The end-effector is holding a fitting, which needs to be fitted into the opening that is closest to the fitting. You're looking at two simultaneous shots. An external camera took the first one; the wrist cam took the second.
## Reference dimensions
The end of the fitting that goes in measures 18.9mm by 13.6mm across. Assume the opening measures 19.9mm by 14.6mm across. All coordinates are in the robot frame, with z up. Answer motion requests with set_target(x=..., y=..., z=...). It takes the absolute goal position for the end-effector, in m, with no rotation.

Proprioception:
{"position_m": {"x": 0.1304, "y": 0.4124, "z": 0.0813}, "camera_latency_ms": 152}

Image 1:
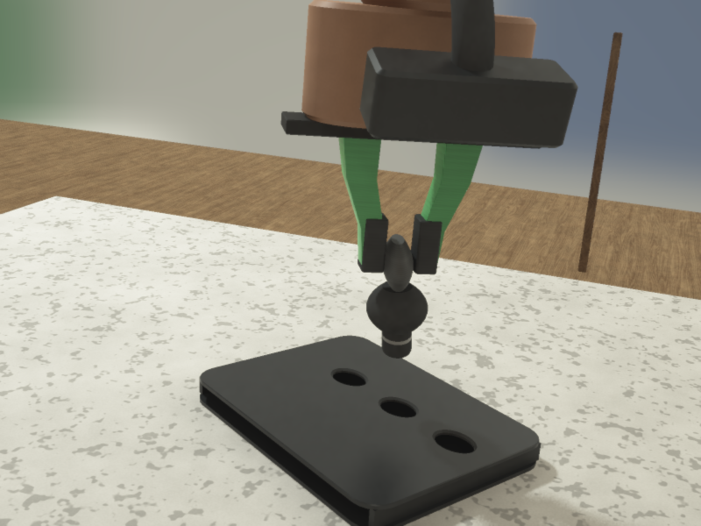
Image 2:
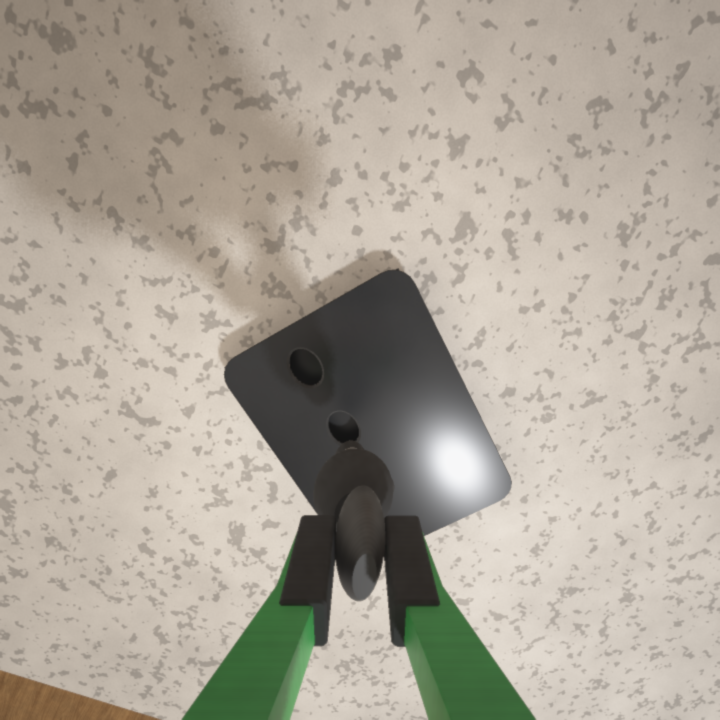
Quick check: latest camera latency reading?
152 ms
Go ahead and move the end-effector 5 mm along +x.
set_target(x=0.1354, y=0.4124, z=0.0813)
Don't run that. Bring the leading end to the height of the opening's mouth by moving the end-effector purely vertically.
set_target(x=0.1304, y=0.4124, z=0.0515)
